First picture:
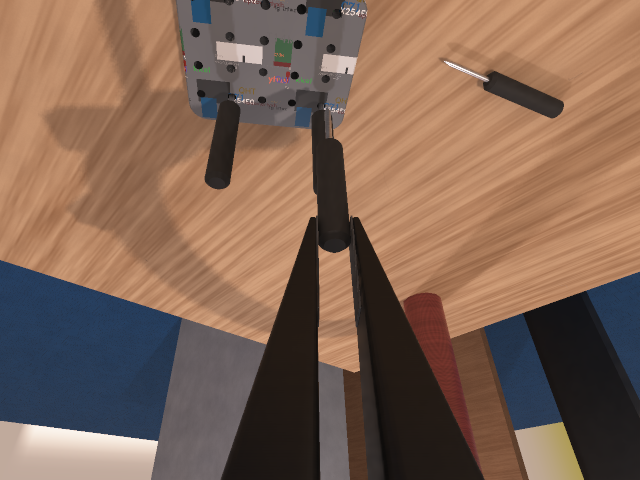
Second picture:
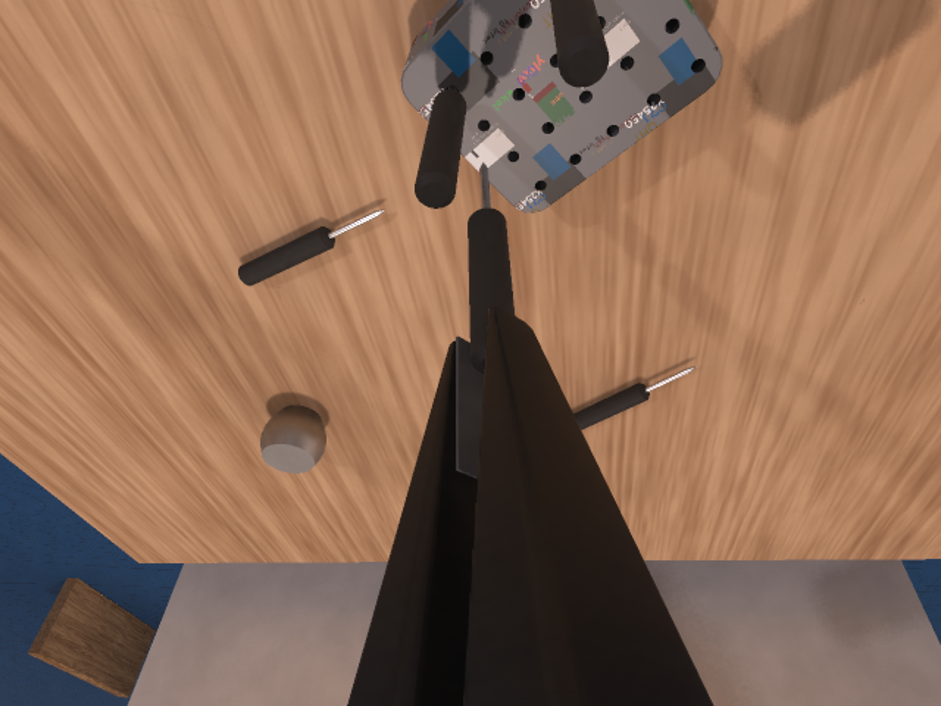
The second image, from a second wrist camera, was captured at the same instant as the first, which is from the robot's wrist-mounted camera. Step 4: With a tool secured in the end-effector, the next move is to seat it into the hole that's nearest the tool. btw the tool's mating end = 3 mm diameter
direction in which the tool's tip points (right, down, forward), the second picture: [0.00, -0.75, 0.66]
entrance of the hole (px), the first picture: (325, 79)
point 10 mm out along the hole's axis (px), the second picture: (482, 138)
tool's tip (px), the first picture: (327, 107)
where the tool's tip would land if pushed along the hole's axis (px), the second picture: (486, 126)

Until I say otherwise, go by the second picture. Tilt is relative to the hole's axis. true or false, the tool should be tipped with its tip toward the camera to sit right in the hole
false

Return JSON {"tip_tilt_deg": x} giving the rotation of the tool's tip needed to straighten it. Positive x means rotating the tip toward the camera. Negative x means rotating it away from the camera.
{"tip_tilt_deg": -1.9}
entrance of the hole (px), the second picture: (483, 125)

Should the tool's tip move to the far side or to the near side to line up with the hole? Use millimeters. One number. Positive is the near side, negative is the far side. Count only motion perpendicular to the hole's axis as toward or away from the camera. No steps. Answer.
0.2

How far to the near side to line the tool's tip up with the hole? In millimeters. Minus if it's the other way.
0.2
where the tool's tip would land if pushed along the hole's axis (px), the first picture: (325, 77)
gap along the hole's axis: 26.3 mm
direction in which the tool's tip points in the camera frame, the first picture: [0.00, -0.75, 0.66]
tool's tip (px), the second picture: (483, 162)
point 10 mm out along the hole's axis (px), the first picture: (326, 89)
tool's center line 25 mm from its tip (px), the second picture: (485, 206)

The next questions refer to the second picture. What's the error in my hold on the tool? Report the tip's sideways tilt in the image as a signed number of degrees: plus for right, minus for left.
-4.0°

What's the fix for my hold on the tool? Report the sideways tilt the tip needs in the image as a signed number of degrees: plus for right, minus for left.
4.0°
